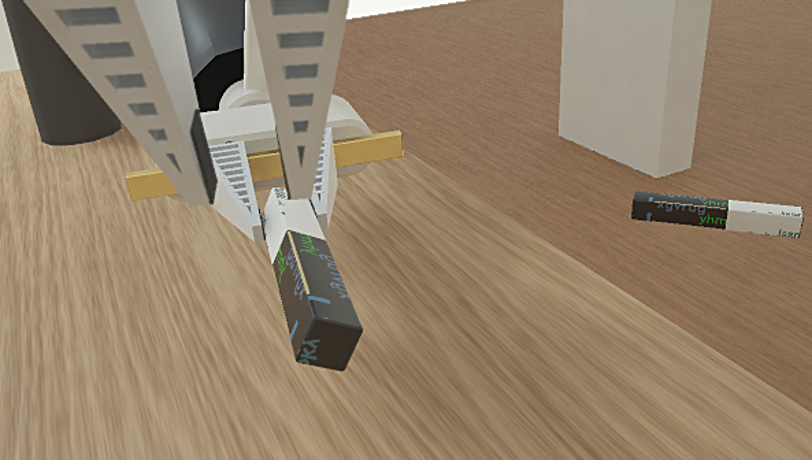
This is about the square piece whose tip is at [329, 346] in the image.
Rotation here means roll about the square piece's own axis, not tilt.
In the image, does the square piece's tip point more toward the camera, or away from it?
toward
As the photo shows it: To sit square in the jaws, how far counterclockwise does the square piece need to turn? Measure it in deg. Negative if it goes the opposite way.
+28.5
